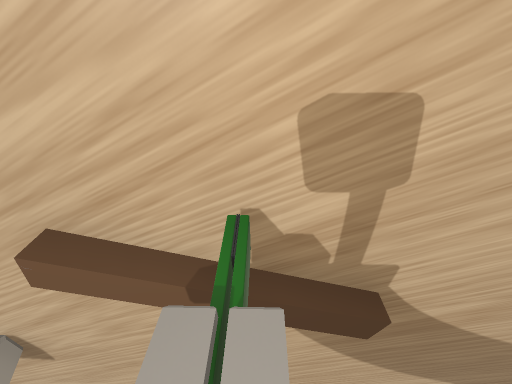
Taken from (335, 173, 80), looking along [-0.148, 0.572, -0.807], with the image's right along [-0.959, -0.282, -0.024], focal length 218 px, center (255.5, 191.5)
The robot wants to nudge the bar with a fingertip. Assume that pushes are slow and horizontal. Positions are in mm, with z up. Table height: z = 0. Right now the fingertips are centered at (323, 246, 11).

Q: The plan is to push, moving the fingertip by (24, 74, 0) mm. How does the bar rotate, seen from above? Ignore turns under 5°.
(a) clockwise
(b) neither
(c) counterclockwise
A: c

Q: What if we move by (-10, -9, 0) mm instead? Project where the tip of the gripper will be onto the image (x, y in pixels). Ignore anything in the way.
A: (266, 223)
